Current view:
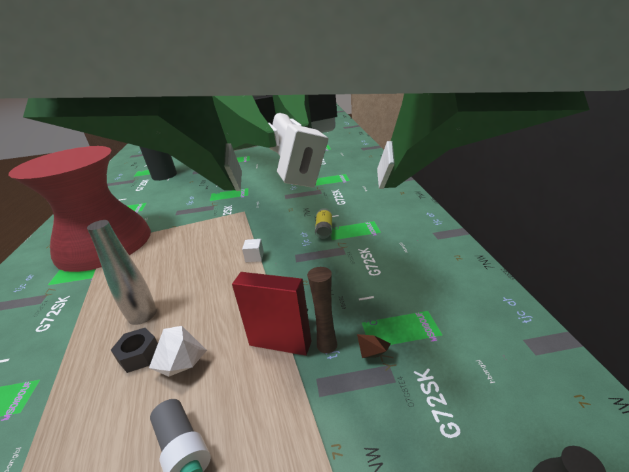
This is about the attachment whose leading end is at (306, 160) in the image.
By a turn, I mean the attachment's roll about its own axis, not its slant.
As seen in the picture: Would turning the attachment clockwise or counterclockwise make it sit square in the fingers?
Counterclockwise
